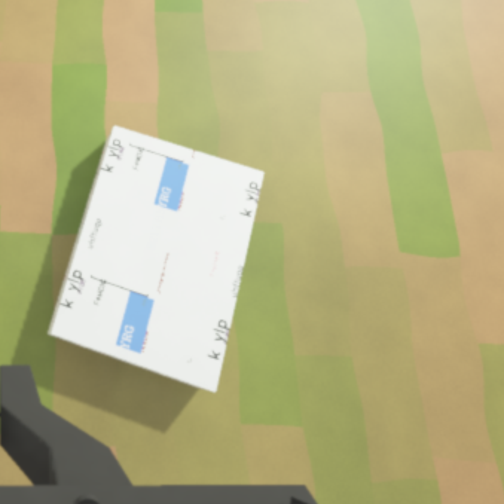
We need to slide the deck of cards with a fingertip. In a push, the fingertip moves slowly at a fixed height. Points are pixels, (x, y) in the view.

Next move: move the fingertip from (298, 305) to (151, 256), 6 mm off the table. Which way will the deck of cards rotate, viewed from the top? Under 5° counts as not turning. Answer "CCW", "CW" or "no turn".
no turn
